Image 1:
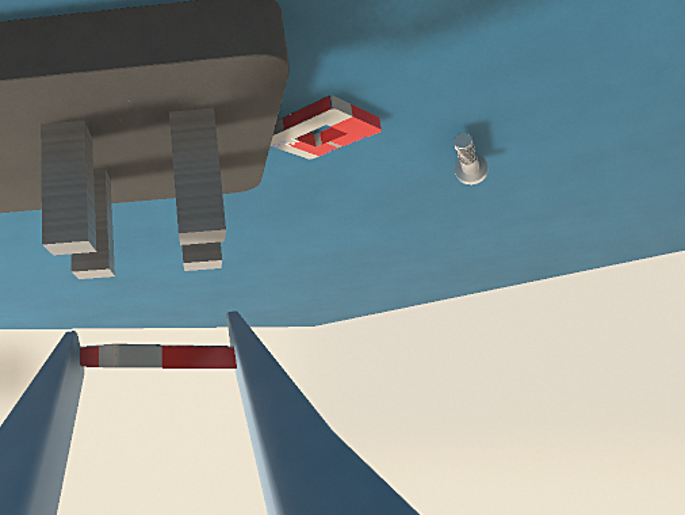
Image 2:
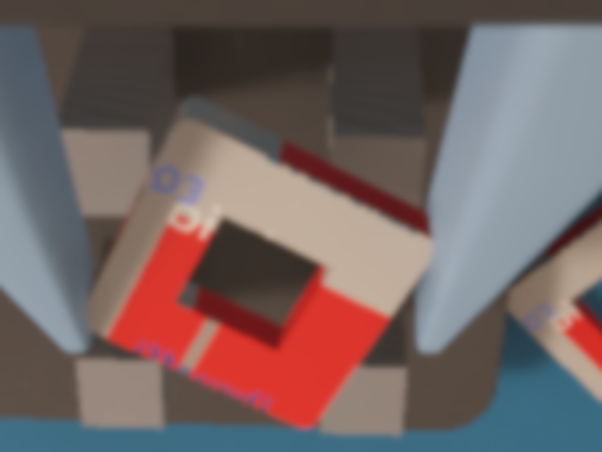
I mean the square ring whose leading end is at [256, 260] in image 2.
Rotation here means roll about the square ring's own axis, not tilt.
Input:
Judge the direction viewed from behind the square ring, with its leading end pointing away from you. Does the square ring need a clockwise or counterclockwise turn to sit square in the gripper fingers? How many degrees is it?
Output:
counterclockwise, 26°
